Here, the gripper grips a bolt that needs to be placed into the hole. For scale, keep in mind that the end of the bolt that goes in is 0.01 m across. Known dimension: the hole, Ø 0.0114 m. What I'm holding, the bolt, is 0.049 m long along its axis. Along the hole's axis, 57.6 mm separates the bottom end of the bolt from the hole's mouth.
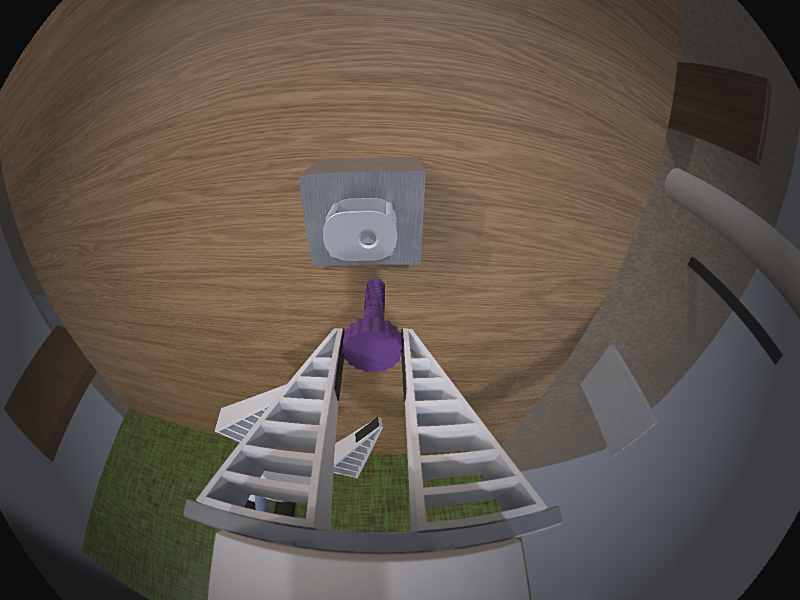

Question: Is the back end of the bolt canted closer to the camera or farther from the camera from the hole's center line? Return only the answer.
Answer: closer
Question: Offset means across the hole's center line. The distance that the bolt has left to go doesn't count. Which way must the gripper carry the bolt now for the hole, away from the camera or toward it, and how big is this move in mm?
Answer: Away from the camera, 1.5 mm.
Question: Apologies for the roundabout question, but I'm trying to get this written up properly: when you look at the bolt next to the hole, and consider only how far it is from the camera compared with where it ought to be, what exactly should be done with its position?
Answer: Move it farther from the camera
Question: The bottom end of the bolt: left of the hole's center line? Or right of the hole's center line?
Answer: right
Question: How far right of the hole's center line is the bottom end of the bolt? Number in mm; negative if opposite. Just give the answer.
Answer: 7.2
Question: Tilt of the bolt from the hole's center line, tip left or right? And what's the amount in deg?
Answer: 0°
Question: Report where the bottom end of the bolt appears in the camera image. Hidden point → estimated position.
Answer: (375, 285)
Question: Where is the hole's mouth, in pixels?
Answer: (368, 239)
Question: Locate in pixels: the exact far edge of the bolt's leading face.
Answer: (374, 293)
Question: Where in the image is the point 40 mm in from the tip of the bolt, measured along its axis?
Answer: (372, 338)
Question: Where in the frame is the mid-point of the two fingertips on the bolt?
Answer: (373, 336)
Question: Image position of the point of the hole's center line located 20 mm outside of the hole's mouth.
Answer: (366, 252)
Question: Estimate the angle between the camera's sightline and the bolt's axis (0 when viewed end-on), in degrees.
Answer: 33°
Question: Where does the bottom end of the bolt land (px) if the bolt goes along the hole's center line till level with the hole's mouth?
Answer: (378, 238)
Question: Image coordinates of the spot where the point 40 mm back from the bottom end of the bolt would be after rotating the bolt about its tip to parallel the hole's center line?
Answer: (372, 341)
